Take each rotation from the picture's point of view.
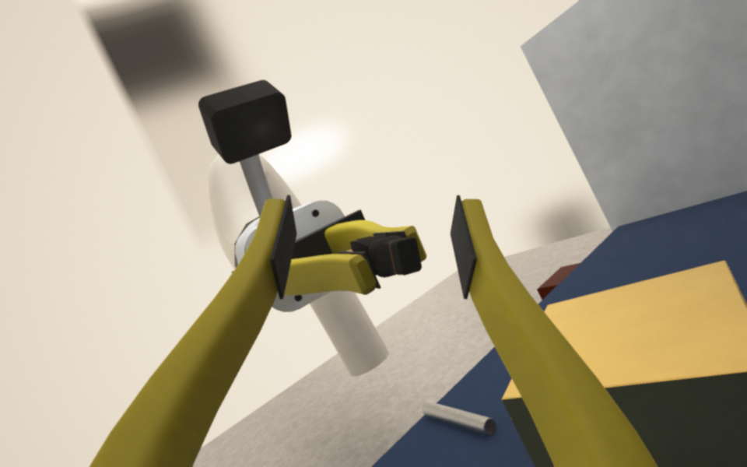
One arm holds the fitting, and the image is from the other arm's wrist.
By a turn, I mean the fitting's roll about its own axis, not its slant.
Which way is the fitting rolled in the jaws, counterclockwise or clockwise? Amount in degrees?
14° clockwise
